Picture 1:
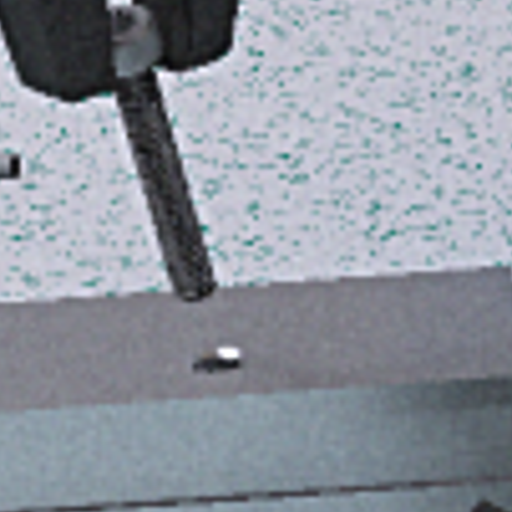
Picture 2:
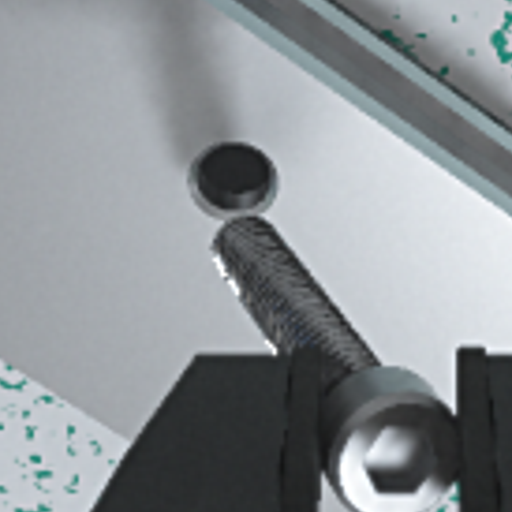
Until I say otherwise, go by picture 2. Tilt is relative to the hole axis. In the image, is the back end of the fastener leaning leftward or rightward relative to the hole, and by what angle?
Rightward, 16.3°
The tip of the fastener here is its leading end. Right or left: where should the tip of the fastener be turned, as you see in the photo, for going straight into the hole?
right
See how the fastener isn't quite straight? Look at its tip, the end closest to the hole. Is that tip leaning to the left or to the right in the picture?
Left
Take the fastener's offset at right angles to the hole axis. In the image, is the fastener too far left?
No
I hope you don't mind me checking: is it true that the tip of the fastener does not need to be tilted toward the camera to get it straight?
No
